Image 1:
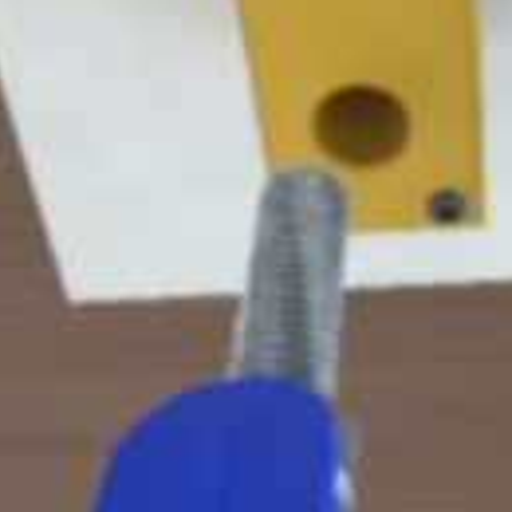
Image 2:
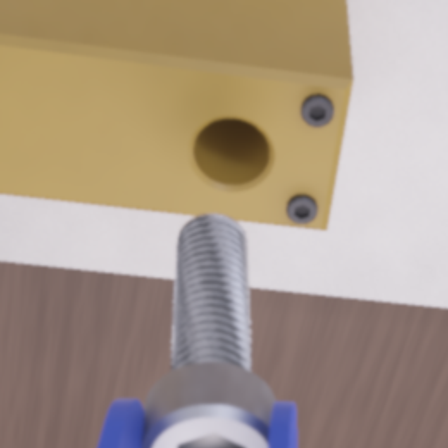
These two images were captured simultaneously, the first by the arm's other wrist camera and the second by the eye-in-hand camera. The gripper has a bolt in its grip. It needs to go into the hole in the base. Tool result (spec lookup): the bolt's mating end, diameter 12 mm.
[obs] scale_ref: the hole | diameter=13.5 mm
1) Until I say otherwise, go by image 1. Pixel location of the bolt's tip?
[305, 199]

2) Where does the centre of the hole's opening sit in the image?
[361, 129]

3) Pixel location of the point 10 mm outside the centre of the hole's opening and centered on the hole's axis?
[358, 172]

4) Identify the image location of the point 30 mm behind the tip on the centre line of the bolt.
[283, 366]

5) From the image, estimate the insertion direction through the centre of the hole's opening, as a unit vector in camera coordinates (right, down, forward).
[0.01, -0.69, 0.72]

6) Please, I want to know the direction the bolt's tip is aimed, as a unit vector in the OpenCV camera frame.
[0.03, -0.73, 0.68]

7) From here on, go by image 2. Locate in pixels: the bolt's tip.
[212, 240]

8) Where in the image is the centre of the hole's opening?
[231, 154]

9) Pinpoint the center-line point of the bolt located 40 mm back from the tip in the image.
[211, 407]

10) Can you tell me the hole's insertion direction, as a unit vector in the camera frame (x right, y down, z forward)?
[-0.03, -0.65, 0.76]

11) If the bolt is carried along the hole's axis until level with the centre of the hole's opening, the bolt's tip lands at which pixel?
[217, 183]

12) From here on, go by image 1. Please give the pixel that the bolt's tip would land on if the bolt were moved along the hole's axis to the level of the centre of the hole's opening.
[314, 120]

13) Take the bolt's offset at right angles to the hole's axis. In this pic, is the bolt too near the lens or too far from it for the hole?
Too near

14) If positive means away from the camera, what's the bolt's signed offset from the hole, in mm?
-0.7 mm

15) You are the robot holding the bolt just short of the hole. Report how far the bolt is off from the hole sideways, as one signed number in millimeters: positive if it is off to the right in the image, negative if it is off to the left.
-6.4 mm

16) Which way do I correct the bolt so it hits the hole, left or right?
right

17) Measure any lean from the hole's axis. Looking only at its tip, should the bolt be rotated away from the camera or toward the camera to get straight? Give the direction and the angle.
Away from the camera, 3°

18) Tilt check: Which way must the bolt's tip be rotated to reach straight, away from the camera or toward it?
The tip must be rotated 3° away from the camera.
